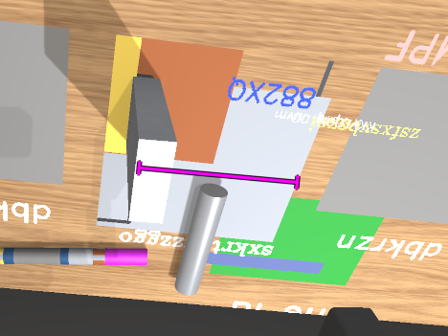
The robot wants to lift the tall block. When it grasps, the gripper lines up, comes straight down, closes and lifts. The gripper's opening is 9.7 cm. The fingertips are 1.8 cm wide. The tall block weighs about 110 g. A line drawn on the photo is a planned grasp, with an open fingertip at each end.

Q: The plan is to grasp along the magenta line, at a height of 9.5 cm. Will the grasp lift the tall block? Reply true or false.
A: false
